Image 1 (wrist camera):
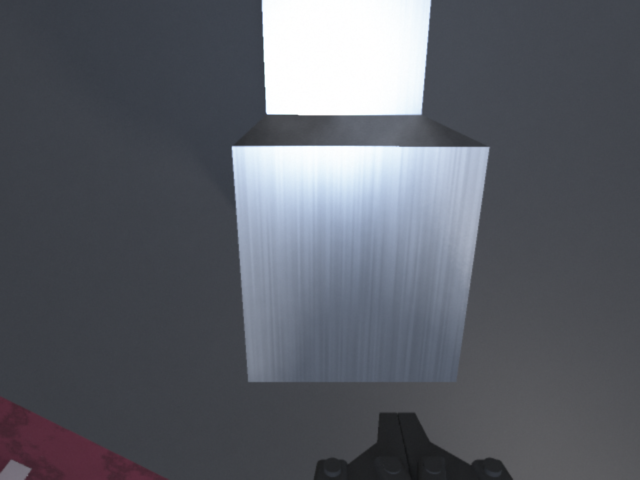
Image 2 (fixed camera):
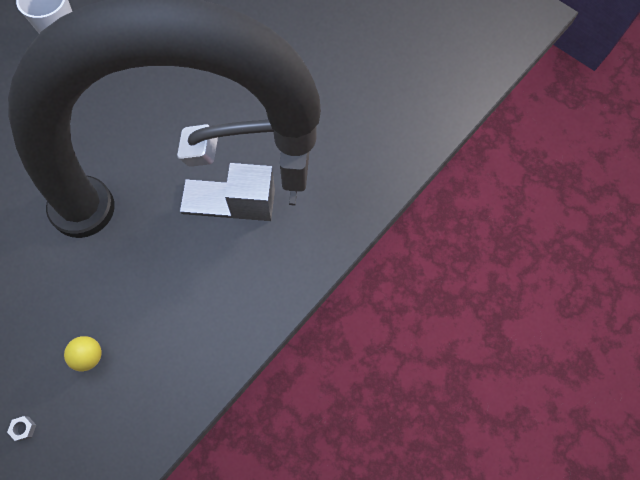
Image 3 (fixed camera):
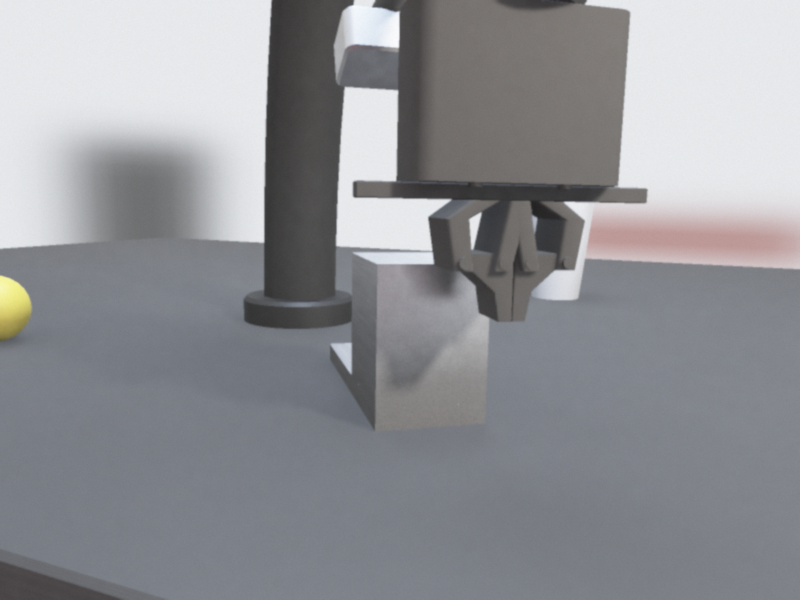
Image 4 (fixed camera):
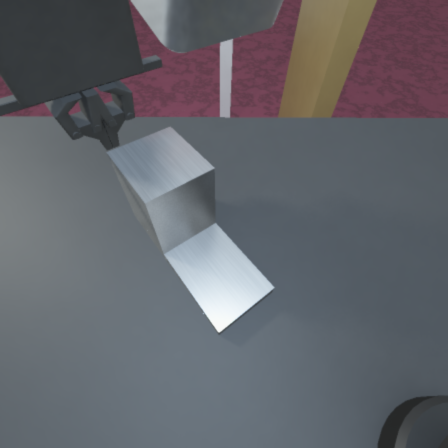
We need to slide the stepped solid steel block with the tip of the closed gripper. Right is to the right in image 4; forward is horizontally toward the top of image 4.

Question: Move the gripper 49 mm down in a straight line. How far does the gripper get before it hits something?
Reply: All the way
